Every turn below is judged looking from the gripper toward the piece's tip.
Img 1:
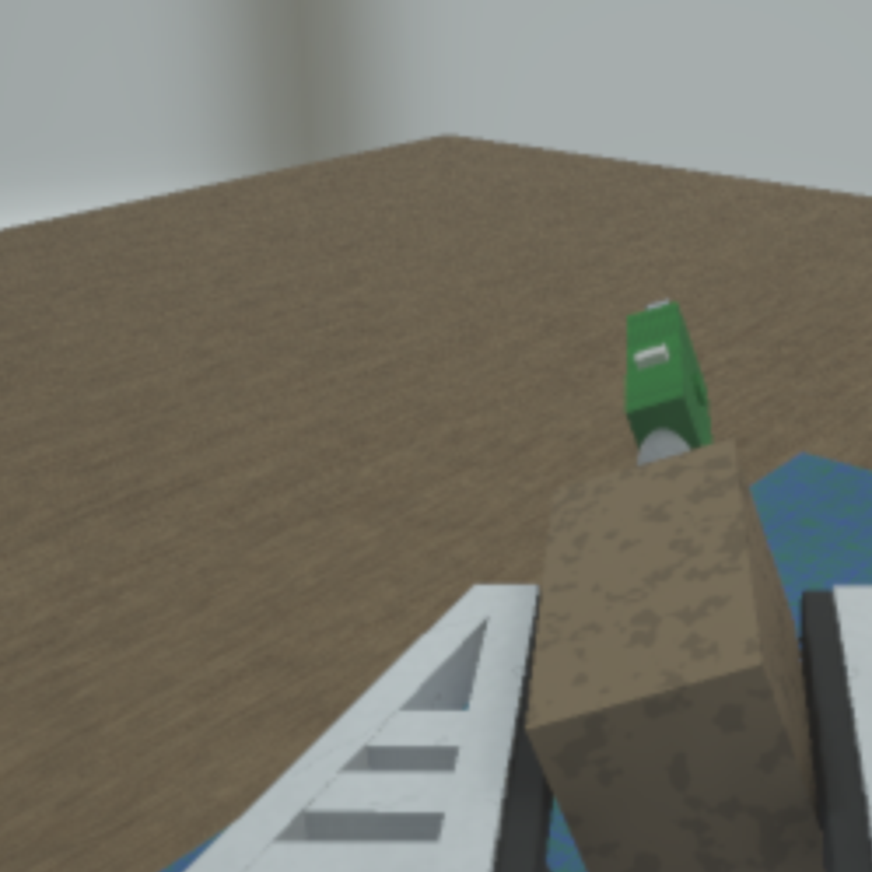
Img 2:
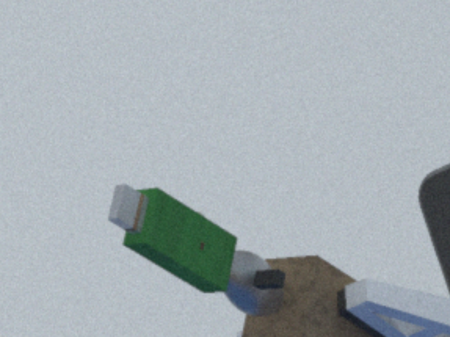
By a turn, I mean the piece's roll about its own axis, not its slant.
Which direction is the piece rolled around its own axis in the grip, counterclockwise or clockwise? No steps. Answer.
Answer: counterclockwise
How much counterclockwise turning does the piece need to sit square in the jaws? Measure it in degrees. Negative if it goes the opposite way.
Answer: -17
